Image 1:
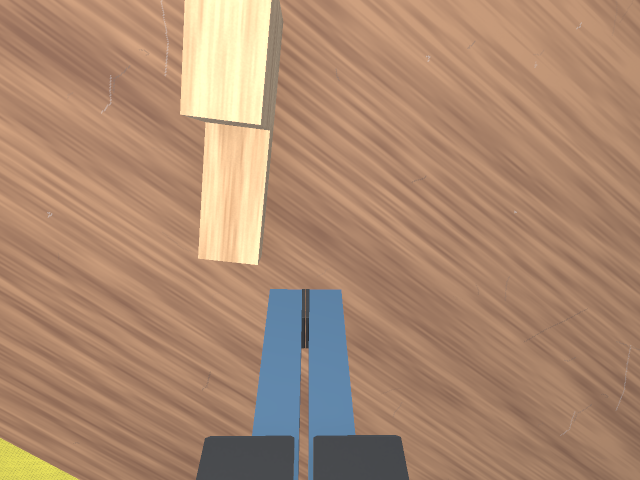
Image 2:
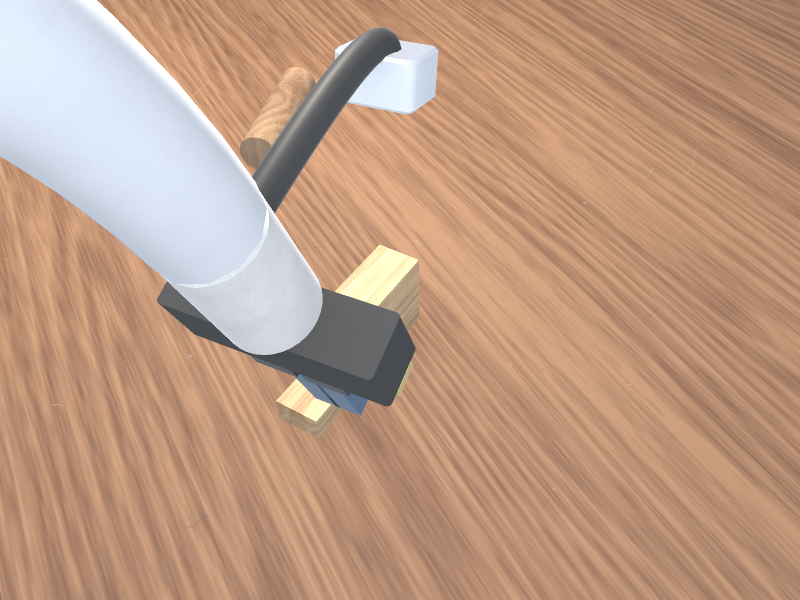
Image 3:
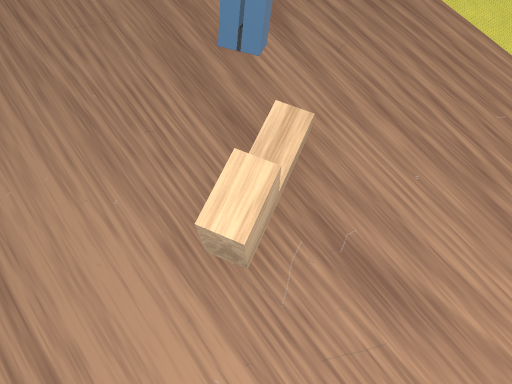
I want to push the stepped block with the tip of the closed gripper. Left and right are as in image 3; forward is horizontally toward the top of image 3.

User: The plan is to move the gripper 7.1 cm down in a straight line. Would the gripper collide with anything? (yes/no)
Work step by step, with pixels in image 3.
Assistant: Path of the gripper's tip: (242, 46) to (246, 110)
Height above the table: 5.9 cm to -1.2 cm
After 5.6 cm, a finger hits the table at (250, 94).
Answer: yes
